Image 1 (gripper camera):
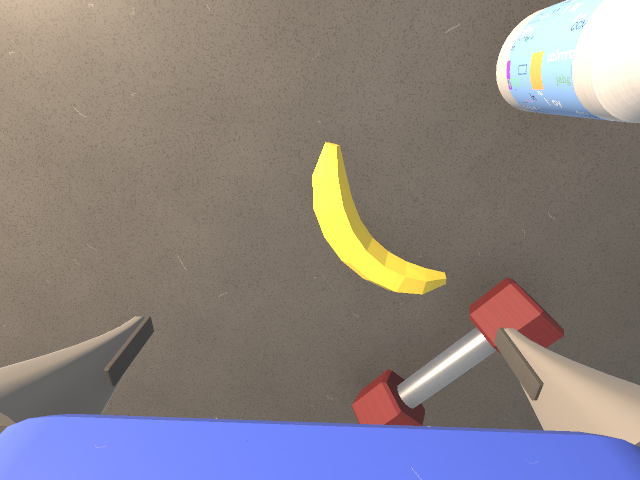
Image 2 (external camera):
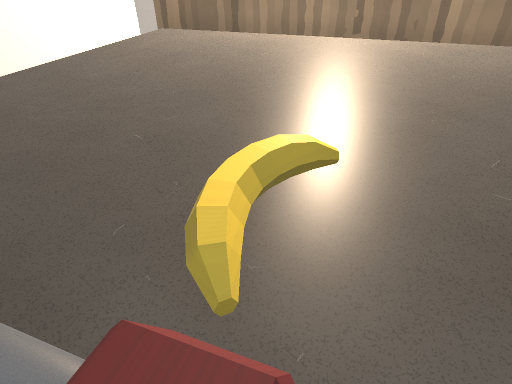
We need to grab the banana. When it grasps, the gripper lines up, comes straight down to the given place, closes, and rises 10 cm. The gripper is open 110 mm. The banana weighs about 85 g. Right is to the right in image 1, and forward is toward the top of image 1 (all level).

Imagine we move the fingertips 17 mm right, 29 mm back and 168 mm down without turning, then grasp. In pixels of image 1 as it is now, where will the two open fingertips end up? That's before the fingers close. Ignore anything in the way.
(279, 220) and (414, 224)

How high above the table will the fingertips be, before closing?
10 mm

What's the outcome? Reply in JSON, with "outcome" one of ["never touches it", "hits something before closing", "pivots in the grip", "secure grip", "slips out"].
{"outcome": "secure grip"}
